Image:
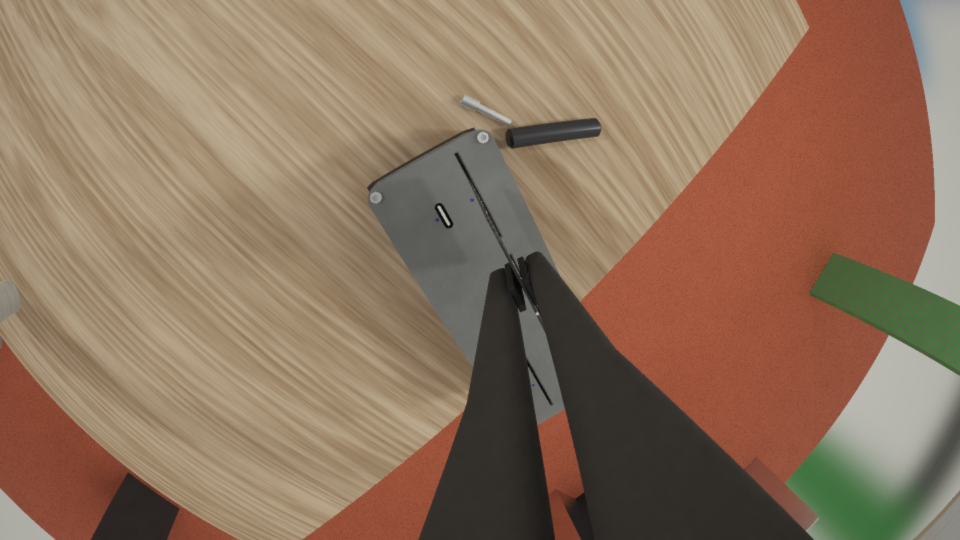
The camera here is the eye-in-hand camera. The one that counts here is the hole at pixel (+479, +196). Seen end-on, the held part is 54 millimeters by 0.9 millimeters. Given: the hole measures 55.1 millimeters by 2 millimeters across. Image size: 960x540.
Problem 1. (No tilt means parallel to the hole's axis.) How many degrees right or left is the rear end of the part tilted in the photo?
7° left.
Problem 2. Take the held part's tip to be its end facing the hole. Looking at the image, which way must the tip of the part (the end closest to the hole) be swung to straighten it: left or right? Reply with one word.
left
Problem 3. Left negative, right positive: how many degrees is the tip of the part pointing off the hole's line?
7°
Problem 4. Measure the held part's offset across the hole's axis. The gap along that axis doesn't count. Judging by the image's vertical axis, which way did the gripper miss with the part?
Down
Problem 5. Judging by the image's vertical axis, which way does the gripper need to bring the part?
Up
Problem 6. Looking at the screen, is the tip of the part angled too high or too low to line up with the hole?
Too high
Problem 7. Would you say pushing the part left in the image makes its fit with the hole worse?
No
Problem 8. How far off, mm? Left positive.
-3 mm
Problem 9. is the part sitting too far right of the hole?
yes
